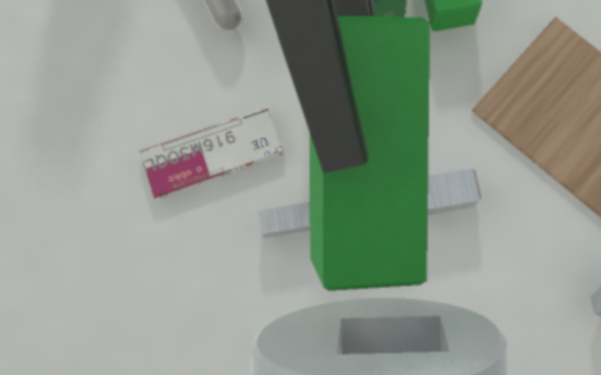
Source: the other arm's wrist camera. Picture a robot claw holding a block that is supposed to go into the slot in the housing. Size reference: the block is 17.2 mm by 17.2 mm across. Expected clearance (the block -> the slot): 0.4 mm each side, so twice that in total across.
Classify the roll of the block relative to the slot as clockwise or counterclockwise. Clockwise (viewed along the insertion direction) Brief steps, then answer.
Across its tip, its midline runs from (321, 277) to (408, 272)
Matched to the slot, that would run from (321, 274) to (409, 274)
So it's rolled about 12° counterclockwise
Answer: Counterclockwise
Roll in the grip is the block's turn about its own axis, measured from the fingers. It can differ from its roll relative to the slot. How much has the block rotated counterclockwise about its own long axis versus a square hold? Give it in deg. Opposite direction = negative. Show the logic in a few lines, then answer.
Across its tip, its midline runs from (321, 277) to (408, 272)
Square in the fingers, that would run from (322, 272) to (409, 277)
So it's rolled about 23° counterclockwise
Answer: 23
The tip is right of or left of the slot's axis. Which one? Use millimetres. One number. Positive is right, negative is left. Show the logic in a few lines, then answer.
Tip at (365, 274), slot at (391, 333)
Gap along the axis ≈ 9.8 mm
Pushed straight in, it lands at (367, 329)
Its miss has a component of 24.6 px left
Scale that way ≈ 5.81 px/mm
Offset = 24.6 / 5.81 = 4.2 mm
Answer: -4.2
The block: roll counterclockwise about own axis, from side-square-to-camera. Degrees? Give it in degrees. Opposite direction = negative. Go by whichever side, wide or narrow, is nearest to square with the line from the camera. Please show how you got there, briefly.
Across its tip, its midline runs from (321, 277) to (408, 272)
Square to the camera, that would run from (321, 274) to (409, 274)
So it's rolled about 11° counterclockwise
Answer: 11
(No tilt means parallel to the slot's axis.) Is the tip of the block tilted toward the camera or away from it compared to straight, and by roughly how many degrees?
Away from the camera, 2°
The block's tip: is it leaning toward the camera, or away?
away
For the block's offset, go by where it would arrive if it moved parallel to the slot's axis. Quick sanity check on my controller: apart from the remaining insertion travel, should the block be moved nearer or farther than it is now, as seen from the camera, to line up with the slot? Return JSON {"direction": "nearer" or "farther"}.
{"direction": "nearer"}
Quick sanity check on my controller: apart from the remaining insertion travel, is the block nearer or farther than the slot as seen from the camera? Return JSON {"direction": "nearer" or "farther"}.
{"direction": "farther"}
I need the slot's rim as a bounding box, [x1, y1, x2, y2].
[336, 315, 449, 354]
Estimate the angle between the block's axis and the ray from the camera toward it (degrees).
73°
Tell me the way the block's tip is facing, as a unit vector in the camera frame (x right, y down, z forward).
[-0.01, 0.99, 0.11]
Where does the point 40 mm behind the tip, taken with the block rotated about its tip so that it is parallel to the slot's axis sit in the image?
(360, 41)
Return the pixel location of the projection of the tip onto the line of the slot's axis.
(390, 277)
